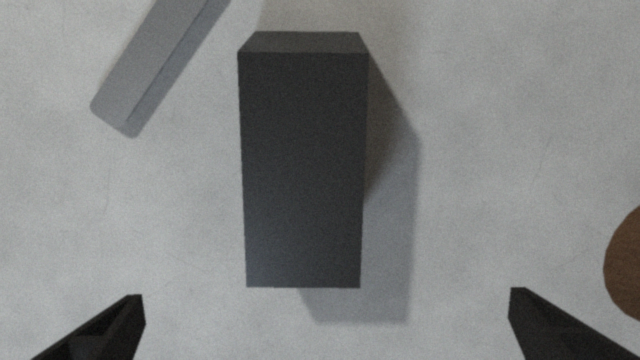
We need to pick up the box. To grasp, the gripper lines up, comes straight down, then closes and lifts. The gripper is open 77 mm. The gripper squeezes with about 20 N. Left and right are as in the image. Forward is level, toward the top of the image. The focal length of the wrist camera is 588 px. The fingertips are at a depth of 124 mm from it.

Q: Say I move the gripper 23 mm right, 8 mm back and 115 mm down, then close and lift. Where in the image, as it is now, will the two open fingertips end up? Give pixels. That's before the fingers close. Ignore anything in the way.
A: (282, 164) and (476, 160)

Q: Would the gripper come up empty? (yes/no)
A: yes

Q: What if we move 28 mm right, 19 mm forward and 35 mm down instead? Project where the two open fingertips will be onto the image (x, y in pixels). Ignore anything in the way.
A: (282, 169) and (584, 163)

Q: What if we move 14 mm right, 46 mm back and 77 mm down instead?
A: (255, 298) and (468, 294)
